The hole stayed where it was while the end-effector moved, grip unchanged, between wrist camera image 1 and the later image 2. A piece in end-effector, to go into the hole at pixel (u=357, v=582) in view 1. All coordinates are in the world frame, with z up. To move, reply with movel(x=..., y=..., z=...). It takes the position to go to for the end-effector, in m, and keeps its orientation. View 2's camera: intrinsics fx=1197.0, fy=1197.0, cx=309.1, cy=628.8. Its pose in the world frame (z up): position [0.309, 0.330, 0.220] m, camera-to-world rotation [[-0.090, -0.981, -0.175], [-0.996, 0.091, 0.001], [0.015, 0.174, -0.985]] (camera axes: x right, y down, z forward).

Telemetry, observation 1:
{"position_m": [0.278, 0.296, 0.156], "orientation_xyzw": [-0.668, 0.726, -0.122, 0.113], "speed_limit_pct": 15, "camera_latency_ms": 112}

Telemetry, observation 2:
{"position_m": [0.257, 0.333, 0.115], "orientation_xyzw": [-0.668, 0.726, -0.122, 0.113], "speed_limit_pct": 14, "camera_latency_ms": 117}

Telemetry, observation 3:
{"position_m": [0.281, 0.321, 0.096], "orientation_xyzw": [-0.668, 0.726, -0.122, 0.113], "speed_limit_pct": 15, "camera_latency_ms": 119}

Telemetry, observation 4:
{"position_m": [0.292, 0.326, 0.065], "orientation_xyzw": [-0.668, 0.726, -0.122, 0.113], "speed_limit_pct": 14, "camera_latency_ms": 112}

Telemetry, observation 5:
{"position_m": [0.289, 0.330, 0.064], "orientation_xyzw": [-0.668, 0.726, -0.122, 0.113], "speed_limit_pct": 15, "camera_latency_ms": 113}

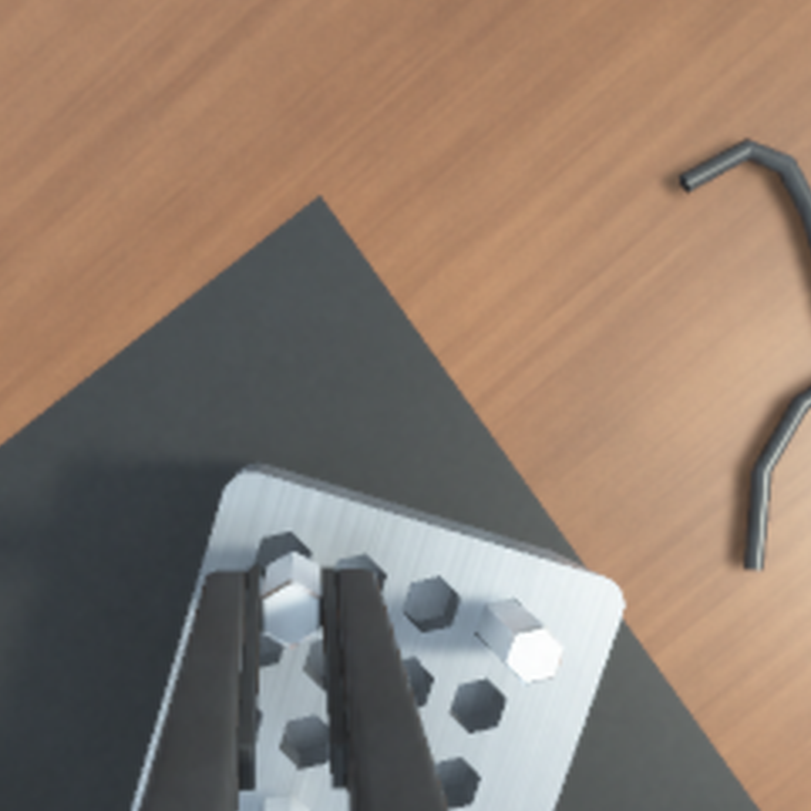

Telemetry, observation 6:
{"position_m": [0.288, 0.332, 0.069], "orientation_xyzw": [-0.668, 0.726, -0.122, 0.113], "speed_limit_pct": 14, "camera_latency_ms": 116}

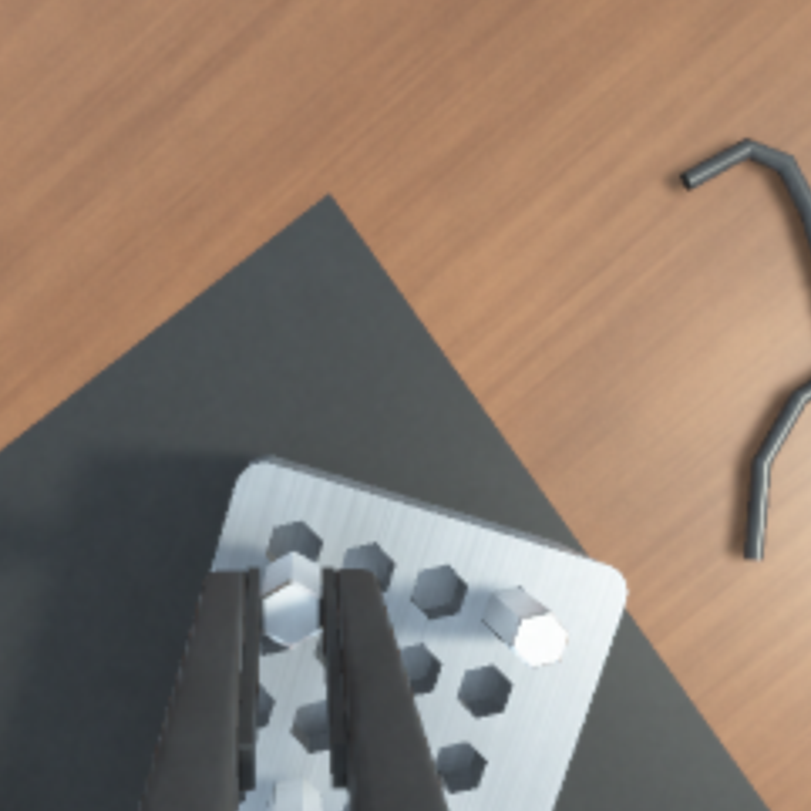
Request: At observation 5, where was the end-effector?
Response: [0.289, 0.330, 0.064]
